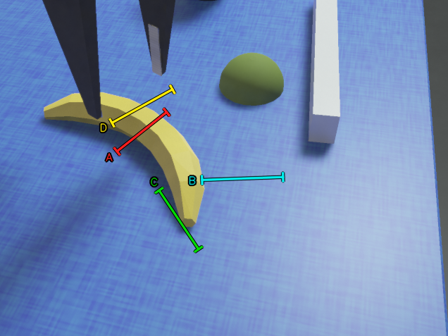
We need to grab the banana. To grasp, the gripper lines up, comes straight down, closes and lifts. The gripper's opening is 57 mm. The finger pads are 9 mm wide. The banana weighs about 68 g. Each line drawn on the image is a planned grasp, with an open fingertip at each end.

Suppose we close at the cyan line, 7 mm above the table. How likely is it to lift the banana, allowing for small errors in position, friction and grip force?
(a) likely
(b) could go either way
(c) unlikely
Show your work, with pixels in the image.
Open fingertips: [202, 179] and [282, 177]
Way in: a finger hits the banana at [195, 172].
Answer: c
